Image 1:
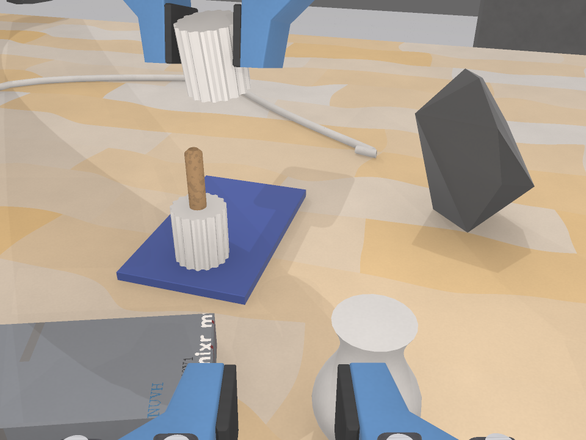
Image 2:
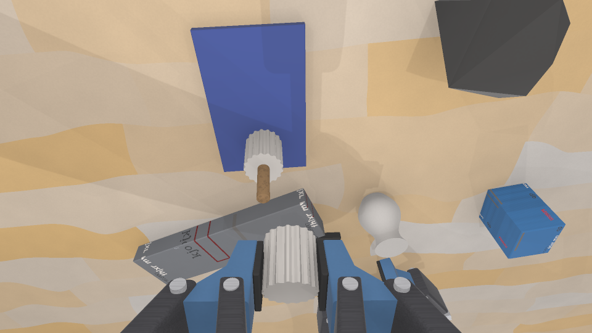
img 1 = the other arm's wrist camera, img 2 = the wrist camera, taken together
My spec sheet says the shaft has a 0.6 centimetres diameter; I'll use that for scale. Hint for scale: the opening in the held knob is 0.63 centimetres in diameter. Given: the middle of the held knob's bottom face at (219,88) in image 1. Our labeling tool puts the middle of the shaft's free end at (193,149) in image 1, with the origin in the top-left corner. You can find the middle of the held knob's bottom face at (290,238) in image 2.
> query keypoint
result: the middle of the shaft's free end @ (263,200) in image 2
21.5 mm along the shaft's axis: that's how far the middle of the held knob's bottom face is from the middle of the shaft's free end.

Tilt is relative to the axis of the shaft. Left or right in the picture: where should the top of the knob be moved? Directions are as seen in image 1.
Right

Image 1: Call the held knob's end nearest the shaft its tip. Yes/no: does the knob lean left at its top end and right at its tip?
yes

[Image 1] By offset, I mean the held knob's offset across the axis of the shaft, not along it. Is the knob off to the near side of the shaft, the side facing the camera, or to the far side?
near

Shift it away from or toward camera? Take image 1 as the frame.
Away

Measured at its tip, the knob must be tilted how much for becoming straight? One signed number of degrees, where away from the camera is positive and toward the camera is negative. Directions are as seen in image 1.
-4°

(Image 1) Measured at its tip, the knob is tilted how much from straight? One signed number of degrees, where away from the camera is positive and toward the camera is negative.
+4°
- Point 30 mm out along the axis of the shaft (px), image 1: (184,58)
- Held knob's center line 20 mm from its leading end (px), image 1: (208,23)
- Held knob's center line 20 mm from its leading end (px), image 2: (290,290)
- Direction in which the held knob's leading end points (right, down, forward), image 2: [-0.01, -0.73, 0.69]
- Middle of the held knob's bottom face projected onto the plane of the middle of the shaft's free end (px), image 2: (287,198)
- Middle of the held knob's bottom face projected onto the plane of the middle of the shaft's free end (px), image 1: (223,152)

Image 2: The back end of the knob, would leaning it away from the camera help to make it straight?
No

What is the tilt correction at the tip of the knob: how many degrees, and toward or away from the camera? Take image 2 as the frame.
7° away from the camera

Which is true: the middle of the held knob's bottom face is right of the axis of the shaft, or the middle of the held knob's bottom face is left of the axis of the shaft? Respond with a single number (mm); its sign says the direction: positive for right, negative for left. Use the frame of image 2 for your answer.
11

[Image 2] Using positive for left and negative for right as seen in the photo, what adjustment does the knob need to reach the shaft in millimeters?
+11 mm
